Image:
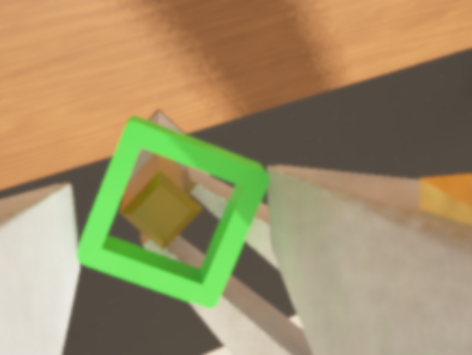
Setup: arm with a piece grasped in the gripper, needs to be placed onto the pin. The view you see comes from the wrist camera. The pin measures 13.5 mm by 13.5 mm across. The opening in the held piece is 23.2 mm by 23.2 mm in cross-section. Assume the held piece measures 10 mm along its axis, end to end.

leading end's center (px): (171, 205)
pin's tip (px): (161, 213)
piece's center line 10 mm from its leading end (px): (172, 217)
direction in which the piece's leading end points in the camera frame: [-0.08, -0.19, 0.98]
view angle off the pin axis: 15°
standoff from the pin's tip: 1.7 mm
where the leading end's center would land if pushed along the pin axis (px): (171, 203)
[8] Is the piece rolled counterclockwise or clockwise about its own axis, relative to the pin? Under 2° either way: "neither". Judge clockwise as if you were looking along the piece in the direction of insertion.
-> counterclockwise
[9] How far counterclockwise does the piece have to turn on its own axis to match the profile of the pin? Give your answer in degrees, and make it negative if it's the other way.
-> -21
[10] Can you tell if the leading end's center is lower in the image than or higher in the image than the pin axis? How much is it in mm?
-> 2.2 mm higher
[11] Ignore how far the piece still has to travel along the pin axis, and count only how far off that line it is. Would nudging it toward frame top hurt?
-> Yes
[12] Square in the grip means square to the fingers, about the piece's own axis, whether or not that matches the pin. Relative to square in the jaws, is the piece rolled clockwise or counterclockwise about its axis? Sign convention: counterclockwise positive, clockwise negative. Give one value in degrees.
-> -26
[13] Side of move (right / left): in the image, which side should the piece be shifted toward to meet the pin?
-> Left
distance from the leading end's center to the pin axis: 3.2 mm
